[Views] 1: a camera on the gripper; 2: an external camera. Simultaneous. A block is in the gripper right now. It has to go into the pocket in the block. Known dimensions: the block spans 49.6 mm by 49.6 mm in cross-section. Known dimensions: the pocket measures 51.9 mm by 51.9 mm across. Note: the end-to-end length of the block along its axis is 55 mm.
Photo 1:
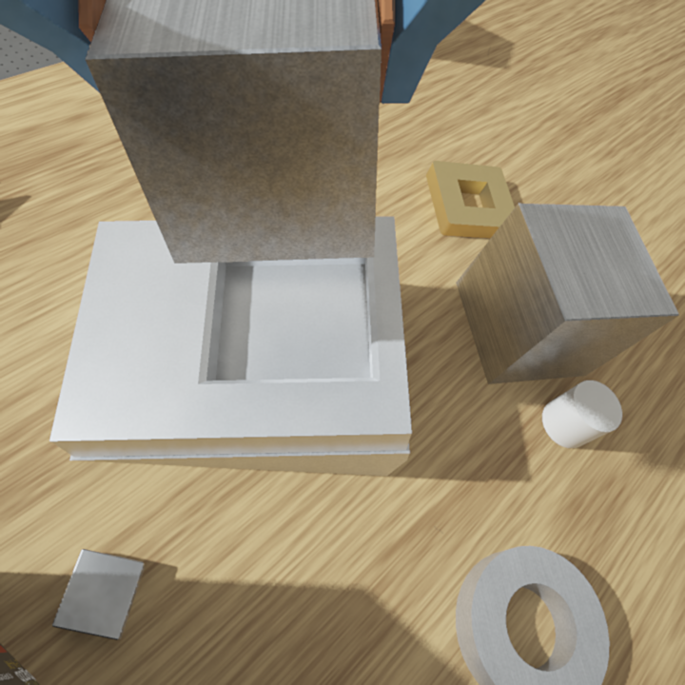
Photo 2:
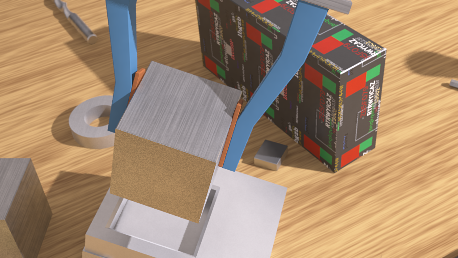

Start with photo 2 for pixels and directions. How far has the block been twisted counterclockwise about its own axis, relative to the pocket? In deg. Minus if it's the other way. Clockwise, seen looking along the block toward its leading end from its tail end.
0
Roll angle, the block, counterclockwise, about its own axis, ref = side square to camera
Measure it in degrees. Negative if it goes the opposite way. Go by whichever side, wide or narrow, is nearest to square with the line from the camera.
-9
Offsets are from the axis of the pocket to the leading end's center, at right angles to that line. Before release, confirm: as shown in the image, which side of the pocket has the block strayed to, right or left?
Left
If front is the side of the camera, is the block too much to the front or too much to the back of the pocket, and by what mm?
Too much to the front, 9.8 mm.
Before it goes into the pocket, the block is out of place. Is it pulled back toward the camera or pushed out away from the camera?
Pulled back
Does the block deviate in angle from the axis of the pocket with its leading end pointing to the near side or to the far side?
Far side
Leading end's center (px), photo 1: [278, 190]
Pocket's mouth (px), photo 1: [290, 304]
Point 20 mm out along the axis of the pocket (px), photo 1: [285, 269]
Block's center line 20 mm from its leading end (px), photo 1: [268, 128]
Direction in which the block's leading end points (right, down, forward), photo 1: [0.03, 0.52, 0.86]
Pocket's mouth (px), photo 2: [165, 206]
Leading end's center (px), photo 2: [168, 173]
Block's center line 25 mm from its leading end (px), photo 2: [174, 145]
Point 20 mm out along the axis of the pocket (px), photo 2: [169, 186]
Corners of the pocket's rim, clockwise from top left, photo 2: [139, 163], [216, 188], [193, 253], [109, 225]
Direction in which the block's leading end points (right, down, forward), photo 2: [-0.19, 0.63, 0.75]
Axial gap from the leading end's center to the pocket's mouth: 43.1 mm
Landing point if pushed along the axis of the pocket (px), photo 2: [160, 218]
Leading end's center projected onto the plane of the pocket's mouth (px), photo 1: [291, 279]
